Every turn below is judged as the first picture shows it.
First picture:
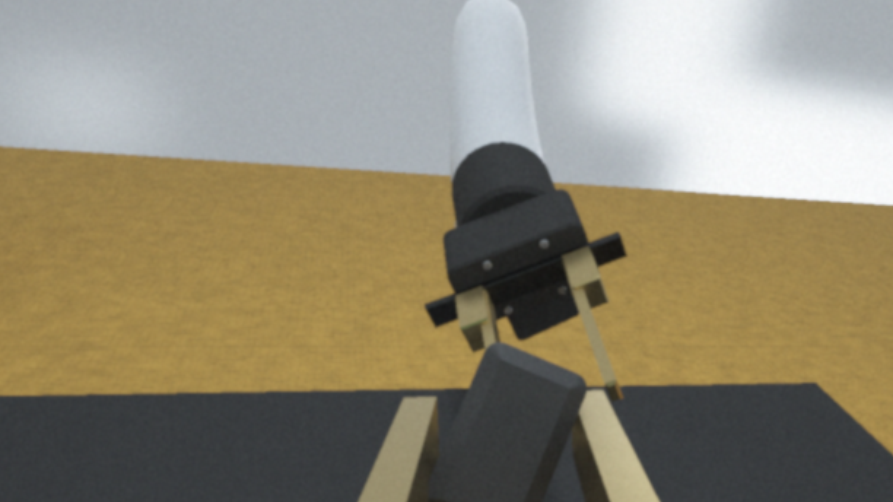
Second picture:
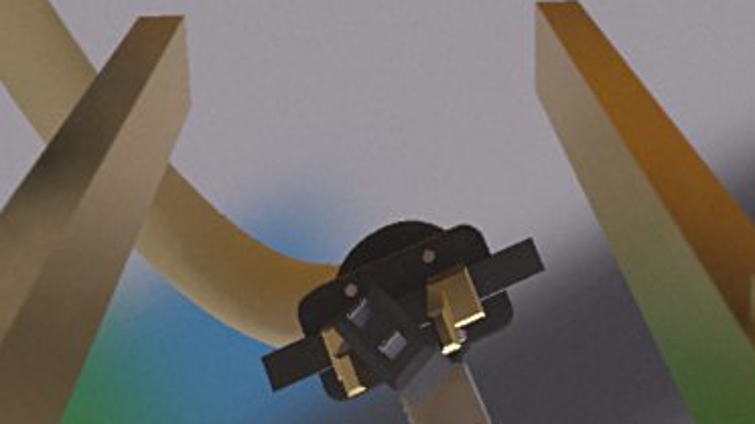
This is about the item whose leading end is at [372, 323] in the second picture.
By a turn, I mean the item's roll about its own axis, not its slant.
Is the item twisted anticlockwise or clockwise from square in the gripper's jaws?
clockwise
